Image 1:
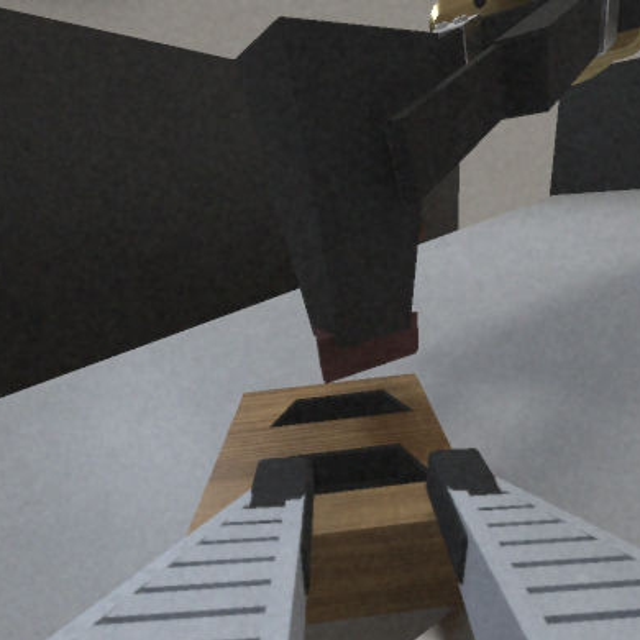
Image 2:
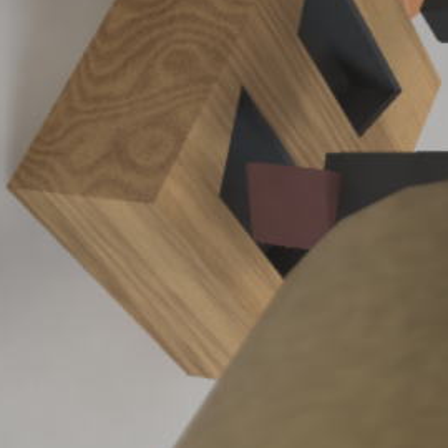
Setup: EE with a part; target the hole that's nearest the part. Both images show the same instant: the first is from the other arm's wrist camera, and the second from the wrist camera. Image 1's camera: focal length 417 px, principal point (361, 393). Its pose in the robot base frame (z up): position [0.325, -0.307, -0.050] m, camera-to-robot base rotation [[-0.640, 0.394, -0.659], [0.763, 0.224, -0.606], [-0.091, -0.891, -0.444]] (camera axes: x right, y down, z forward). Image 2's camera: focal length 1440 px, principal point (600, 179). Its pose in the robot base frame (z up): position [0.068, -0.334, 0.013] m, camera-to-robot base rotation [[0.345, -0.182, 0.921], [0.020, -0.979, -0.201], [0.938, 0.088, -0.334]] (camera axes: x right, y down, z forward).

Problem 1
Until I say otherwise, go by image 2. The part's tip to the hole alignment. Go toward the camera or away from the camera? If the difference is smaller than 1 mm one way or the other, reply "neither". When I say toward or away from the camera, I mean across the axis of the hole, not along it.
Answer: Away
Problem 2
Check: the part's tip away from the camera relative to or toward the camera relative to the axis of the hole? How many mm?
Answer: Toward, 9.9 mm
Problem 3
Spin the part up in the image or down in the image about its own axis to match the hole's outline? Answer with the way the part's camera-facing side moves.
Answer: Up
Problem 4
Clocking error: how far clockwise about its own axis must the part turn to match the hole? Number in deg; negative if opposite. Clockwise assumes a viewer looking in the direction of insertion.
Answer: 28
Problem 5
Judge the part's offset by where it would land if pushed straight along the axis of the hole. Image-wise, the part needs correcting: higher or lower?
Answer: Higher
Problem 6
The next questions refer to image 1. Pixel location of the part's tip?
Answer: (364, 362)
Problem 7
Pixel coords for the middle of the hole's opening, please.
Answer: (340, 406)
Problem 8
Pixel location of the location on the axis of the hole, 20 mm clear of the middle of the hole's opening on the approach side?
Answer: (332, 339)
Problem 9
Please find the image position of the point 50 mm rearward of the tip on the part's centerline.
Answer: (345, 165)
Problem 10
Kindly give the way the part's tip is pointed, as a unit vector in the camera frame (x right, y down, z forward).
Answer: [0.09, 0.89, 0.44]
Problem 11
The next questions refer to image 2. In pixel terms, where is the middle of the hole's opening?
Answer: (276, 204)
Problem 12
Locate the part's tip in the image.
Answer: (299, 211)
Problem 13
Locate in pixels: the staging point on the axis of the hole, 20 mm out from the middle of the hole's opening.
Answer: (394, 217)
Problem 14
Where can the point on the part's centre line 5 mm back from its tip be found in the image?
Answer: (330, 214)
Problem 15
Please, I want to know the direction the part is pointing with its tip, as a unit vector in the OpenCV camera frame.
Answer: [-0.94, -0.09, 0.33]
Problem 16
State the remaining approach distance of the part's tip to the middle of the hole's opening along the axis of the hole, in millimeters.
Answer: 10.1 mm
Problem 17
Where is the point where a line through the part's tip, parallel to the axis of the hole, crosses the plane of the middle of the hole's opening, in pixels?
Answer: (239, 204)
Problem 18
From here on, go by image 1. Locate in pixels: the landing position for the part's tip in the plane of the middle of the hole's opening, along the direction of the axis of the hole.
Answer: (367, 394)
